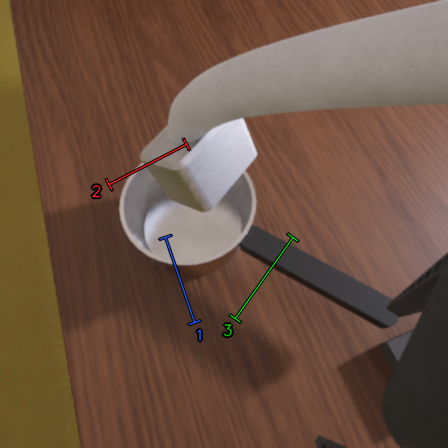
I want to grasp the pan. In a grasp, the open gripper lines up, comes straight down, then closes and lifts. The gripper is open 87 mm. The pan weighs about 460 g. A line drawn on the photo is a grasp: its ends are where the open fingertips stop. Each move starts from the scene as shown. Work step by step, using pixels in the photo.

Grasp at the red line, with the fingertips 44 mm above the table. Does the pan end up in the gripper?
Open fingertips: (109, 184) and (186, 144)
Way in: clear.
The fingers overlap it by 12 mm from their tips.
They only catch its edge, so the first finger pushes it aside.
Answer: No

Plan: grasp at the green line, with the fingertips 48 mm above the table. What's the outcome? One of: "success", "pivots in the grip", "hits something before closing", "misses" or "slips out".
Open fingertips: (235, 318) and (292, 237)
Way in: clear.
The fingers overlap it by 4 mm from their tips.
Width at the pads: 22 mm
Once gripped, the pads press on it about 5° from head-on.
Weight: about 460 g
Center of mass: (200, 222), 85 mm horizontally from the middle of where it's gripped
That's more twist than the pads can resist.
Answer: pivots in the grip
